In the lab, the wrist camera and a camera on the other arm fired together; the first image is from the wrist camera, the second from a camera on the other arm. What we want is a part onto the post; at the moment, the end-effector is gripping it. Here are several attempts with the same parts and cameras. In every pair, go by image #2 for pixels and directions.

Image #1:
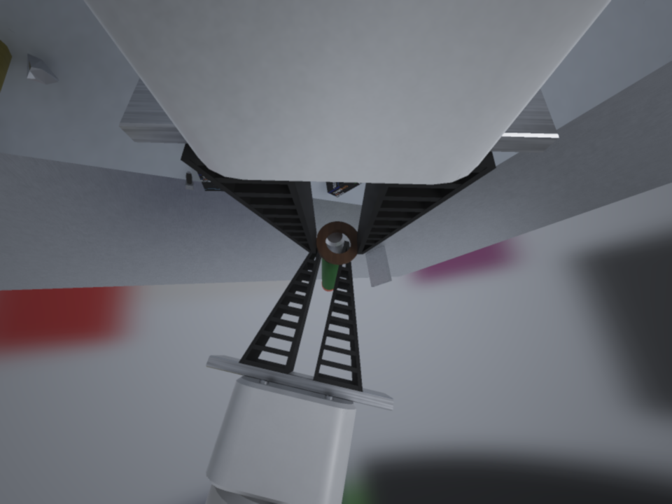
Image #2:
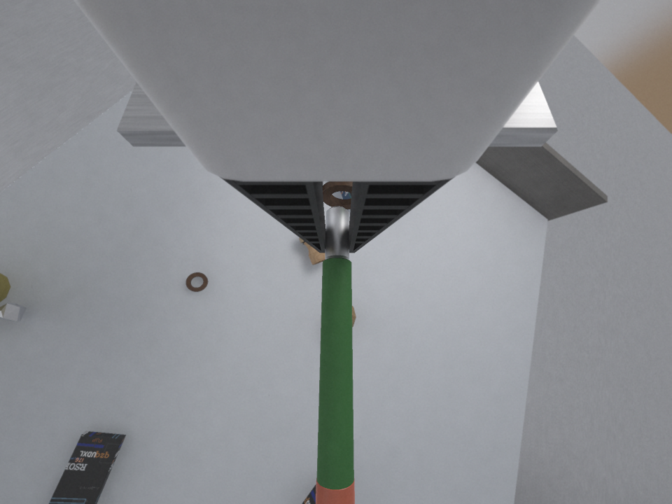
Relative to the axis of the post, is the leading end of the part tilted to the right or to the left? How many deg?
left, 4 degrees
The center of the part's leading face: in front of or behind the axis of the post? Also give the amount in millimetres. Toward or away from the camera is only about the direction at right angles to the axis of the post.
in front, 7.0 mm
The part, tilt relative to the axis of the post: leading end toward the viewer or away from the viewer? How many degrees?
toward, 1 degree
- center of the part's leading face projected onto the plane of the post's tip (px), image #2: (343, 204)

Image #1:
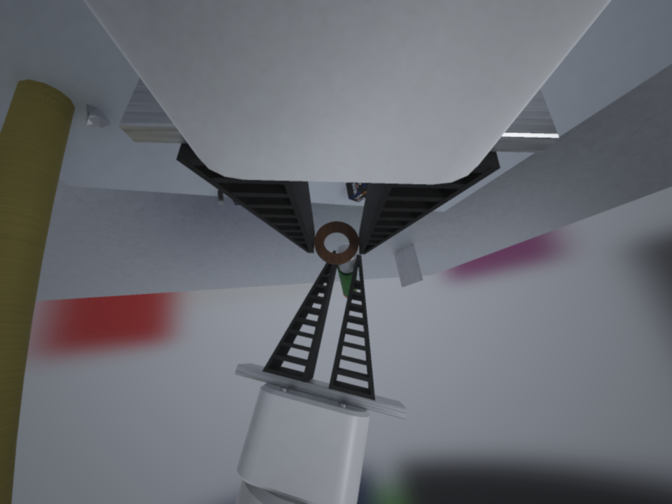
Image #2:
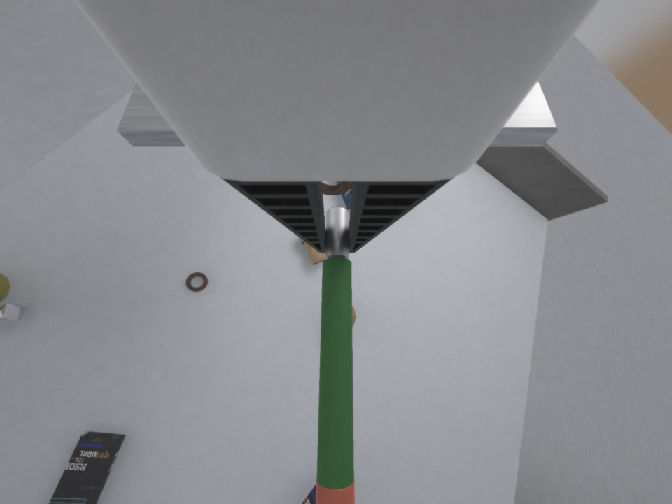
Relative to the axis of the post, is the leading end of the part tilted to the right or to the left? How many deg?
left, 4 degrees
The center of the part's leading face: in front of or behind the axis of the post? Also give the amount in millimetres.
in front, 2.6 mm
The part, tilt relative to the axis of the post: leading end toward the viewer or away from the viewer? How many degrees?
toward, 1 degree
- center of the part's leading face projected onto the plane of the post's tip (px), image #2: (329, 208)

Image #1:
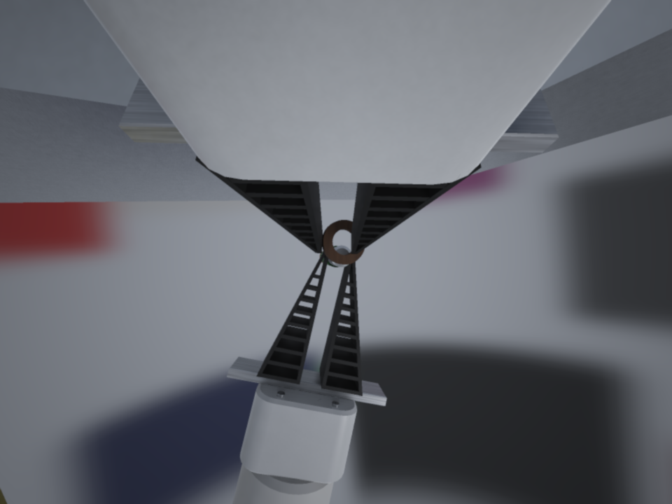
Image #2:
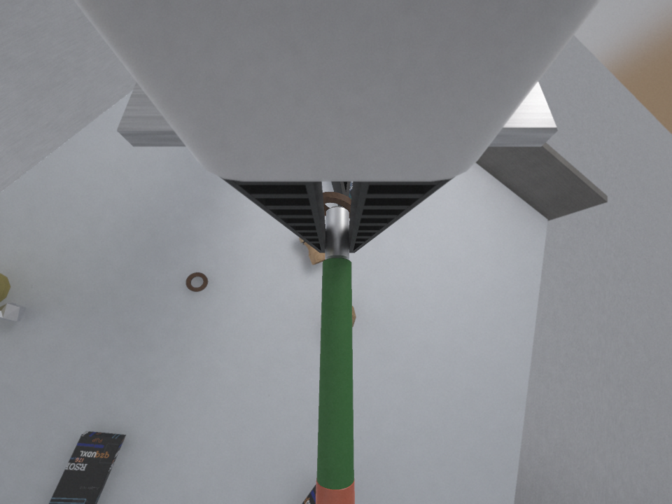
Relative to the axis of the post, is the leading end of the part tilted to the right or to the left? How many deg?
left, 12 degrees
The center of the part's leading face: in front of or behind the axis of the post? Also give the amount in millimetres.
behind, 8.3 mm
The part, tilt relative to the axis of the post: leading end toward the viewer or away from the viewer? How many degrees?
toward, 2 degrees
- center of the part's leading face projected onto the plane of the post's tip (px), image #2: (334, 216)
